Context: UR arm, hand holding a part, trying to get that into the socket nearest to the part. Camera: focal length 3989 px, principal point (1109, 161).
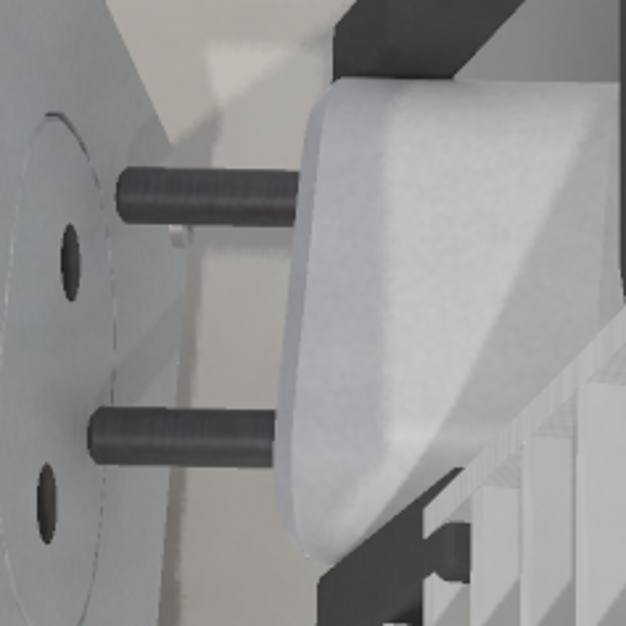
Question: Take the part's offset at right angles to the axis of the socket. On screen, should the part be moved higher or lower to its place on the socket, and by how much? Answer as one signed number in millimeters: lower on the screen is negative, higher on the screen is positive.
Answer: -4.9 mm

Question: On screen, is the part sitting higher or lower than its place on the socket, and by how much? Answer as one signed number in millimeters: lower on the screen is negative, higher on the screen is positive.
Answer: +4.9 mm

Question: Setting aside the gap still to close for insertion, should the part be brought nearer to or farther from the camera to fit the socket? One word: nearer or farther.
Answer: nearer

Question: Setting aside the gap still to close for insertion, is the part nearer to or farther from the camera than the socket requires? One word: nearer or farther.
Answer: farther

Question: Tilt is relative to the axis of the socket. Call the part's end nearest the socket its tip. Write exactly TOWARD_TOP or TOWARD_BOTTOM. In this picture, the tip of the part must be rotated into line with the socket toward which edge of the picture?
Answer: TOWARD_BOTTOM

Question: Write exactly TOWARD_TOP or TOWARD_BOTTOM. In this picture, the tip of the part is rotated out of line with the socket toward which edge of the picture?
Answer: TOWARD_TOP

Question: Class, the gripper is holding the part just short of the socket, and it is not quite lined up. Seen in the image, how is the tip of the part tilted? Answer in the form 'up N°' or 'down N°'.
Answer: up 3°
